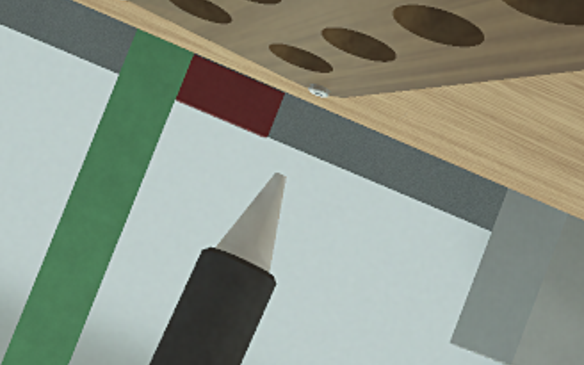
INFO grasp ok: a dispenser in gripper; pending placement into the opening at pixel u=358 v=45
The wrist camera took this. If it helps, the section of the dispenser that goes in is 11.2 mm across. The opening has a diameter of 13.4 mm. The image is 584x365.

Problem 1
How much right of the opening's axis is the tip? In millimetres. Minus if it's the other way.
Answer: -4.3

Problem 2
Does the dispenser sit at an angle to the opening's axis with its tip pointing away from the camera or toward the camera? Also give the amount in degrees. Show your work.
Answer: If it were straight, the dispenser would be seen about 83° from end-on
It's seen about 77° from end-on
Its rear end leans 83 - 77 = 6° toward the camera, so its tip points away from the camera
So: away, 6°

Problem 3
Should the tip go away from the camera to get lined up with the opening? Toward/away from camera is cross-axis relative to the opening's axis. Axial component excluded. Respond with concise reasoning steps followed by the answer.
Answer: Tip at (280, 175), opening at (358, 45)
Gap along the axis ≈ 23.8 mm
Pushed straight in, it lands at (327, 57)
Its miss has a component of 22.3 px away from the camera
Scale that way ≈ 1.62 px/mm
Offset = 22.3 / 1.62 = 13.8 mm
So: no
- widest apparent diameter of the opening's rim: 79 px
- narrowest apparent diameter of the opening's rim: 24 px
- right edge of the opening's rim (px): (395, 58)
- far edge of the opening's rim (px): (353, 55)
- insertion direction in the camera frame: [0.37, -0.93, 0.05]
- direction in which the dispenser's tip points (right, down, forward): [0.42, -0.90, 0.13]
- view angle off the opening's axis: 73°
